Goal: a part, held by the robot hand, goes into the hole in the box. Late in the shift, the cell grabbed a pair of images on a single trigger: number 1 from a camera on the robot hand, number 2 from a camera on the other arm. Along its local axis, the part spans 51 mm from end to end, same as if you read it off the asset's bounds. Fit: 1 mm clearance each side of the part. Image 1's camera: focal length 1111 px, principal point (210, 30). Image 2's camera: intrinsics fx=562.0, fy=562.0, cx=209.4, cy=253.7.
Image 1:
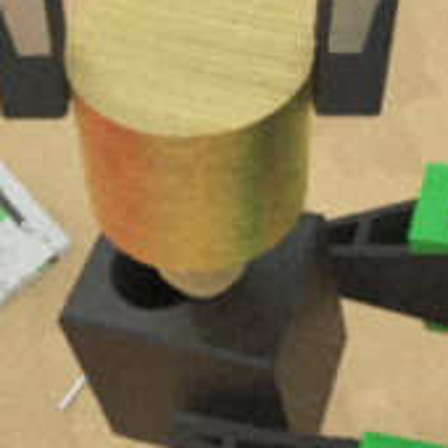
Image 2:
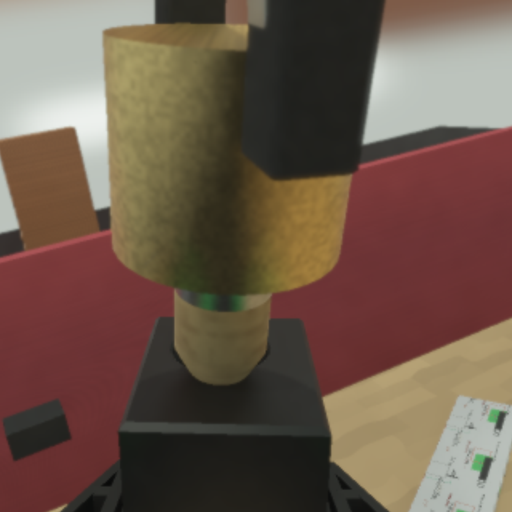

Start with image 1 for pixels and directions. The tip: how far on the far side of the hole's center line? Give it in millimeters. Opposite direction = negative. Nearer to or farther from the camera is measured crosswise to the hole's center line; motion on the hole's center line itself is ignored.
-4.5
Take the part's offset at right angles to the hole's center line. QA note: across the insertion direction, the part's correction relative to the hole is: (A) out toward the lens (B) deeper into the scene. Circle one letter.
B
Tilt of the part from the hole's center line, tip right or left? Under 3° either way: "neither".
left
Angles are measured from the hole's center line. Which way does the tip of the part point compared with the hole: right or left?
Left
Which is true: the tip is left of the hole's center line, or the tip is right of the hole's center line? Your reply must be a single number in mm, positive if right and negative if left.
6.3
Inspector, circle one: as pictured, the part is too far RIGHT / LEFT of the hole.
Right
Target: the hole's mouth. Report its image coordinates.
(161, 264)
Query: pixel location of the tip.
(203, 268)
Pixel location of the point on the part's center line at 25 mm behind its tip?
(197, 169)
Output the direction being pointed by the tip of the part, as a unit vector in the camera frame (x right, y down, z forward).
[0.03, 0.73, 0.68]
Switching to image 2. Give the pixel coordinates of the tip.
(219, 364)
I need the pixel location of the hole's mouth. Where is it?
(220, 347)
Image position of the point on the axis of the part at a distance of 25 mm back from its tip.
(226, 225)
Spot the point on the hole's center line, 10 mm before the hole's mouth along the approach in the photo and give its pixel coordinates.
(220, 295)
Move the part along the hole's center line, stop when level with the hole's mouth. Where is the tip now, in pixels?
(219, 369)
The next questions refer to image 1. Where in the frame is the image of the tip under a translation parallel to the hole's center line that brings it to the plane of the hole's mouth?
(204, 272)
